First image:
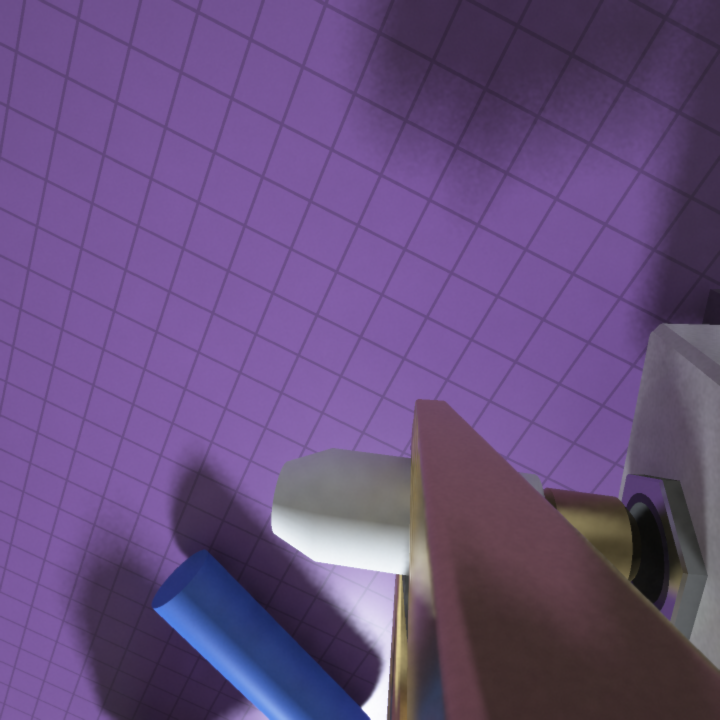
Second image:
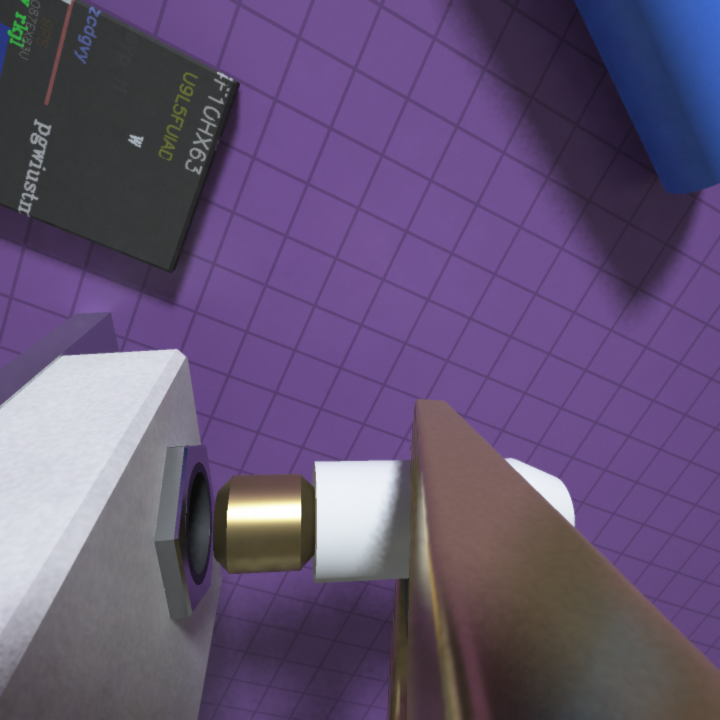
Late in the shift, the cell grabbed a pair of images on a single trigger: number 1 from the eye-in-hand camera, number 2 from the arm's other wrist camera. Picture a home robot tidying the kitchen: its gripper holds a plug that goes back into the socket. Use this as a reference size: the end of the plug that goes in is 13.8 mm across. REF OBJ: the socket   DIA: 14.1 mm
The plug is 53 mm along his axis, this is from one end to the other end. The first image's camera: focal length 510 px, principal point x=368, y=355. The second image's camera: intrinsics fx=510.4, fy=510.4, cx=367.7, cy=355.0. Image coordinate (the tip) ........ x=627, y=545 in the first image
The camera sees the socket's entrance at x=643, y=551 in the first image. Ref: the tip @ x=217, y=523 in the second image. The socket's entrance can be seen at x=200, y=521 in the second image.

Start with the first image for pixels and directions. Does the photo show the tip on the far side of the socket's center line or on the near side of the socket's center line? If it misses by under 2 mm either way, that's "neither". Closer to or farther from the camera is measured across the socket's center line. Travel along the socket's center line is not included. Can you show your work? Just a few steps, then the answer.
The first image: tip at x=627, y=545, socket at x=643, y=551
The second image: tip at x=217, y=523, socket at x=200, y=521
Let g be the gap along the axis, d the offset away from the first image's camera, and s the offset downward in the first image
s ≈ -0.6 mm
In the first image it looks 2.1 mm out along the axis: 0.94 g + 0.35 d = 2.1
In the second image it looks 0.6 mm across the axis (down is positive): -0.98 d - 0.21 s = 0.6
Solving: g = 2.4 mm, d = -0.5 mm
Final answer: neither
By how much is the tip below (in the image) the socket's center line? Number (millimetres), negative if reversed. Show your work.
Tip at x=627, y=545, socket at x=643, y=551
Gap along the axis ≈ 2.4 mm
Pushed straight in, it lands at x=644, y=547
Its miss has a component of 4.7 px toward the top of the picture
Scale that way ≈ 7.21 px/mm
Offset = 4.7 / 7.21 = 0.7 mm
Final answer: -0.7
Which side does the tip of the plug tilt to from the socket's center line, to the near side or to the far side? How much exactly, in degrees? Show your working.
If it were straight, the plug would be seen about 71° from end-on
It's seen about 68° from end-on
Its rear end leans 71 - 68 = 3° to the near side, so its tip points to the far side
Final answer: Far side, 3°
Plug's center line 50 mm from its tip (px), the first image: x=299, y=499
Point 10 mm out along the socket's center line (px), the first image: x=573, y=546
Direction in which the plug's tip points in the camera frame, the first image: [0.99, 0.11, -0.10]
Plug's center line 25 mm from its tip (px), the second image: x=386, y=517
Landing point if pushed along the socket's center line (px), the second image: x=200, y=525
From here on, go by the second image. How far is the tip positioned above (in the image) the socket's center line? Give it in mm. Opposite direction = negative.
-0.6
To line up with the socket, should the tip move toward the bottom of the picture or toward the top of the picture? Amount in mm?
Up, 0.6 mm
